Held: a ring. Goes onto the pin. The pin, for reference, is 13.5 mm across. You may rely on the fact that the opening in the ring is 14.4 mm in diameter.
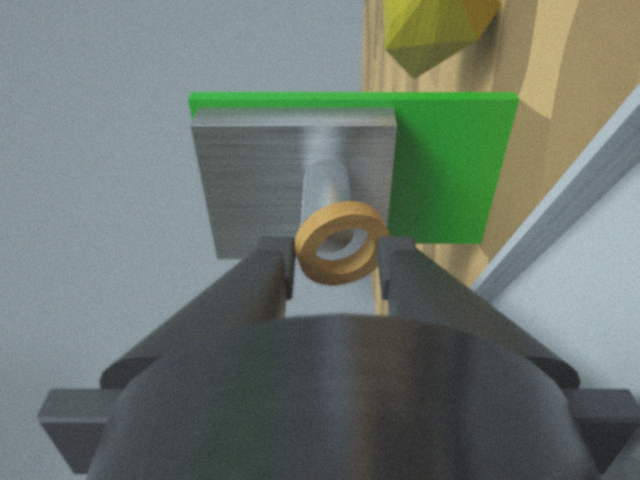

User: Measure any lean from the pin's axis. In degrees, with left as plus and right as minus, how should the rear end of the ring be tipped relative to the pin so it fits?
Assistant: +16°
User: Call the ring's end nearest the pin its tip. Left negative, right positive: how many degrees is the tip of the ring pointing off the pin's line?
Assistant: -16°
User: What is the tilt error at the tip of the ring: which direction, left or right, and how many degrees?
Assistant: Left, 16°
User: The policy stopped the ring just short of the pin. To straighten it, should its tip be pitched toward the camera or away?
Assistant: Its tip should be pitched away from the camera.
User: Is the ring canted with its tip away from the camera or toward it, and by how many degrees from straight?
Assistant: Tip toward the camera, 2°
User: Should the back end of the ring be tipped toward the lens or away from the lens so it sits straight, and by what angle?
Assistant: Toward the lens, 2°
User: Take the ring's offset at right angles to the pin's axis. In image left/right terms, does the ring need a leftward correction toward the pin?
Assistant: Yes
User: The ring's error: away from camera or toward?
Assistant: Toward the camera.
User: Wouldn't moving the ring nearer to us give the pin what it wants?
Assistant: No
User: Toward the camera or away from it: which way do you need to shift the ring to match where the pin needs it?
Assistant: Away
